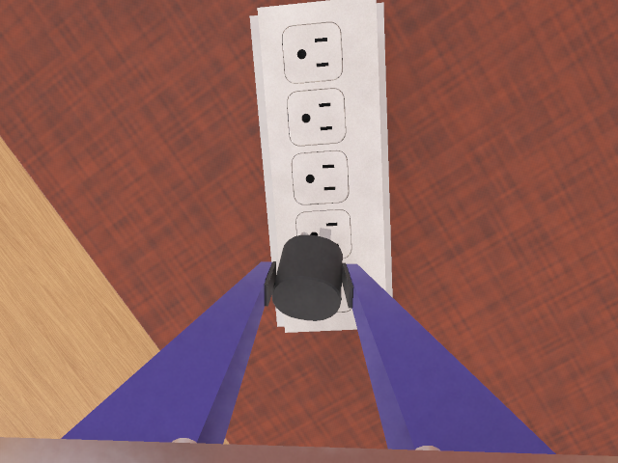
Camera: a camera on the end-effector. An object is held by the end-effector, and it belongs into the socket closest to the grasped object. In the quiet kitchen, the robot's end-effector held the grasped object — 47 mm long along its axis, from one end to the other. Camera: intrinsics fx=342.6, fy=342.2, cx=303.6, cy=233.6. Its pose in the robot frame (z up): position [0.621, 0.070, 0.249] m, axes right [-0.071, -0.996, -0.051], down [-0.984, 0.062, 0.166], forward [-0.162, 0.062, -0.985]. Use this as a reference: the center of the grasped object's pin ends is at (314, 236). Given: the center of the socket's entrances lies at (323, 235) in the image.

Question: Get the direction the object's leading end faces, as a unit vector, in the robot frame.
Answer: [0.47, -0.10, -0.87]
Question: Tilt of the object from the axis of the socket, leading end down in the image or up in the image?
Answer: Up
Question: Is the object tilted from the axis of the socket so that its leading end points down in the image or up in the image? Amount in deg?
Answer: Up, 29 degrees
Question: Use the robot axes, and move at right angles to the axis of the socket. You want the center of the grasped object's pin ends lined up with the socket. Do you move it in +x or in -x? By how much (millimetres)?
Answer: -x, 1.7 mm
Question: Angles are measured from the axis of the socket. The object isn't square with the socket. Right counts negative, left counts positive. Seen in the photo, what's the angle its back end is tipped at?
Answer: 4°
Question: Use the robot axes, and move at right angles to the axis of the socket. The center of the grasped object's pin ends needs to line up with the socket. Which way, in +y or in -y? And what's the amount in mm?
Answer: -y, 5.0 mm
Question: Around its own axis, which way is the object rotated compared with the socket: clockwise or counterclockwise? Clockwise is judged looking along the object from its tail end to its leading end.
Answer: Clockwise
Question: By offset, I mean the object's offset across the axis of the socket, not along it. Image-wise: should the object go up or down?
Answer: Down
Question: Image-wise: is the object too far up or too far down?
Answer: Too far up
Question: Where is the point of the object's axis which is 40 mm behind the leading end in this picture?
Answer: (307, 289)
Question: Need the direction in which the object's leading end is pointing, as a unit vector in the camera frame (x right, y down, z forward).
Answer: [0.11, -0.62, 0.78]
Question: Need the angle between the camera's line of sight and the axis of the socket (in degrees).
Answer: 10 degrees
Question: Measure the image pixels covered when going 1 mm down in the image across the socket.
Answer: 1.6
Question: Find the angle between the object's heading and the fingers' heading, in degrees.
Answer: 27 degrees
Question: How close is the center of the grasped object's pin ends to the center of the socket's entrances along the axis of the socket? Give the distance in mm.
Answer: Hard to tell when looking along the axis: probably 0 to 22 mm. A side view would settle it.
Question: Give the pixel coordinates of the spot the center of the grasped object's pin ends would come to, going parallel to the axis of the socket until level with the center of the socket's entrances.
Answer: (315, 233)
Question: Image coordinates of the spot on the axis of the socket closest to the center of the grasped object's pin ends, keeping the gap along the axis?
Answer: (323, 238)
